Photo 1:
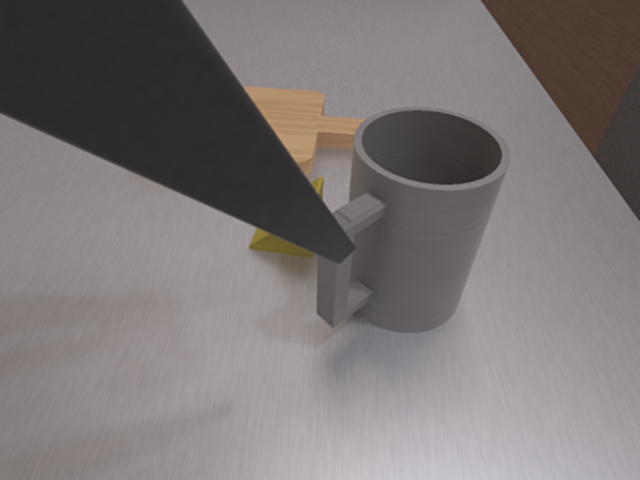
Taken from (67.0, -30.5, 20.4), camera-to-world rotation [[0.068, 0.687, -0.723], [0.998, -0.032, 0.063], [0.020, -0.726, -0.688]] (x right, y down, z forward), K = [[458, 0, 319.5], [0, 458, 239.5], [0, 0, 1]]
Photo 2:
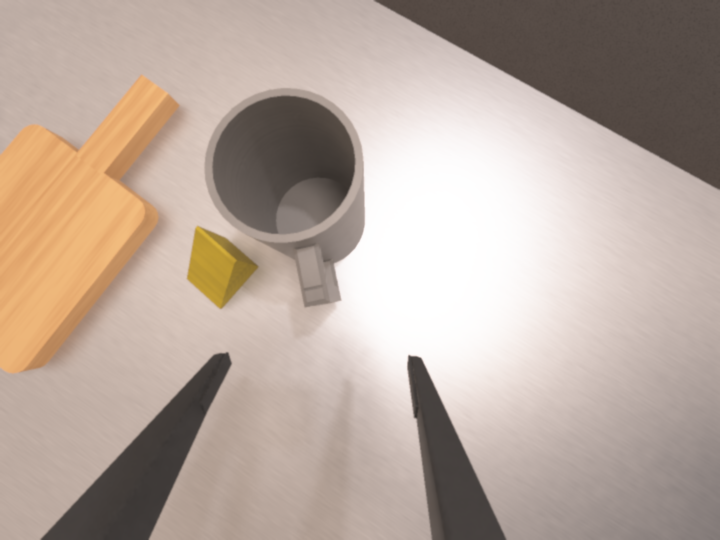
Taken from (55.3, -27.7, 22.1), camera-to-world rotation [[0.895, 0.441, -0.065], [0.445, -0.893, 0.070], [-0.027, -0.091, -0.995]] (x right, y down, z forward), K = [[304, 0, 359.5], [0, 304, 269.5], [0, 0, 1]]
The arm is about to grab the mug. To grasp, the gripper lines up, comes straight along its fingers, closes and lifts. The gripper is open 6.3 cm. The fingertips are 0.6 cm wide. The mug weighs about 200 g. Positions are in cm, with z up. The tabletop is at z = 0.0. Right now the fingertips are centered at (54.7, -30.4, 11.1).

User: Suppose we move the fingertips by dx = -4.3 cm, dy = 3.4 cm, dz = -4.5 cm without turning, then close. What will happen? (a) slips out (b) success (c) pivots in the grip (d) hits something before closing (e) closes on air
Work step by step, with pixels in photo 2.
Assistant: Open fingertips: (229, 243) and (350, 244)
Their height above the table: 6.5 cm
Way in: clear.
The fingers overlap it by 2.4 cm from their tips.
Width at the pads: 1.1 cm
Once gripped, the pads press on it head-on.
Weight: about 200 g
Center of mass: (310, 212)
The pads can hold that.
Answer: b
